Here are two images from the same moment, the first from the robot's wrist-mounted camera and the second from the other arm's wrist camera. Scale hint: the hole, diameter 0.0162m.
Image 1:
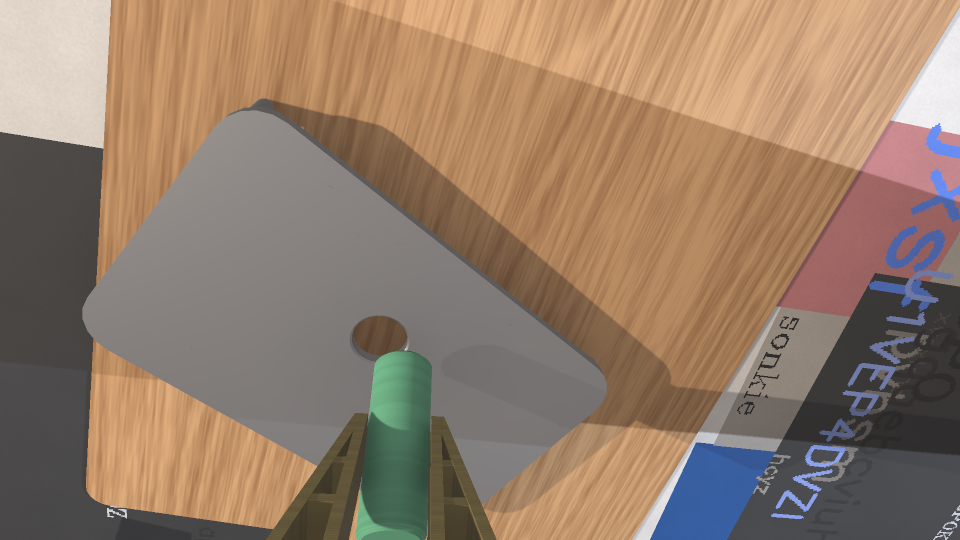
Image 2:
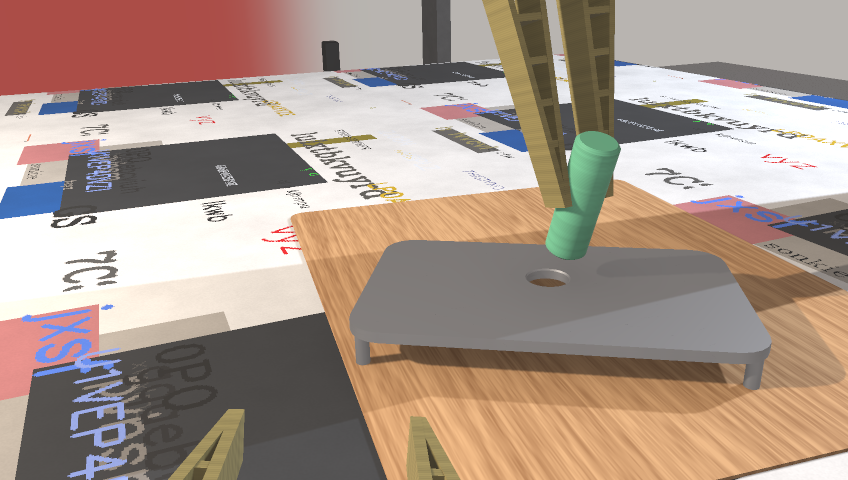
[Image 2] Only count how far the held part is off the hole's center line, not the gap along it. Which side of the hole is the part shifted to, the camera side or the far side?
The far side, 4.2 mm.
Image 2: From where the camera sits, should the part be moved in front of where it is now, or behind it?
in front
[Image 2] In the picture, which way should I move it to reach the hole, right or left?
left
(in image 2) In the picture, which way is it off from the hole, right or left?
right
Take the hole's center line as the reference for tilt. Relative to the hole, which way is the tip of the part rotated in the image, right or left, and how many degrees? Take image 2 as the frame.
Left, 11.1 degrees
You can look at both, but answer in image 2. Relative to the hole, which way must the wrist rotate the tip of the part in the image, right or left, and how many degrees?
Right, 11.1 degrees
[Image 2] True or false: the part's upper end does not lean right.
false
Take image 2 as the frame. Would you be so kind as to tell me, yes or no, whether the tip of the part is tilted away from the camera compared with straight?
Yes
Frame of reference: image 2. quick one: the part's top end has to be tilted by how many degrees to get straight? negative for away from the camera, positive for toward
-15.4°
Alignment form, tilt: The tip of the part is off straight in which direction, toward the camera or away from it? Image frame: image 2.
The tip is off straight by 15.4° away from the camera.
